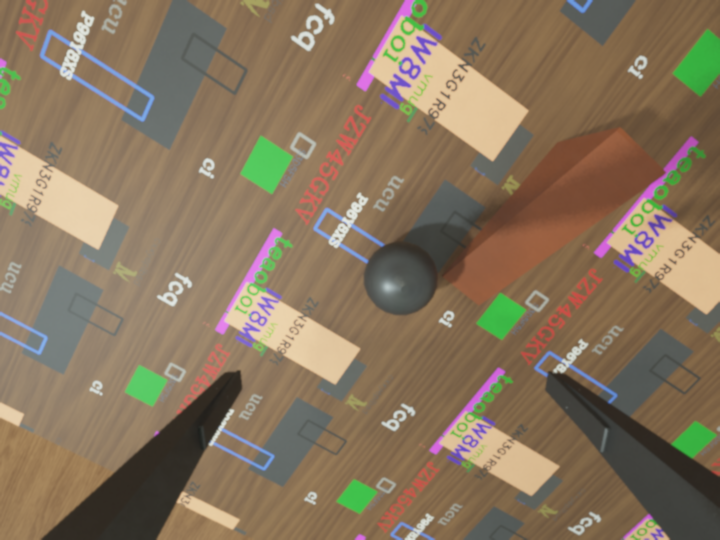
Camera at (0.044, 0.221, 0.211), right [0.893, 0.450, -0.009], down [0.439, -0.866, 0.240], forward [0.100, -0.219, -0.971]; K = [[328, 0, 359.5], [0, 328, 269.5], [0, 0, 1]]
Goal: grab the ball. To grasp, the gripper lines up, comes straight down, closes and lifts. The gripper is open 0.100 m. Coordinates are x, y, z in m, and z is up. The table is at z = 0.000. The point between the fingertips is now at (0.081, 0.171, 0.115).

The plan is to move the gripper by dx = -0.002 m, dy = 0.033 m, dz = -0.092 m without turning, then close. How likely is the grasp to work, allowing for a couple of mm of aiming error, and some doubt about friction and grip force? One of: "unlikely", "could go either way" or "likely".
unlikely

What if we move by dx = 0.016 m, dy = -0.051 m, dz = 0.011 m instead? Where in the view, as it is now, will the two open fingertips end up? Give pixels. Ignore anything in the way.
(218, 536) and (517, 539)

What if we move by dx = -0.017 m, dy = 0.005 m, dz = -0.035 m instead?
(237, 307) and (474, 308)

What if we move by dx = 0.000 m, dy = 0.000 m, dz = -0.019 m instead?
(259, 351) and (519, 352)
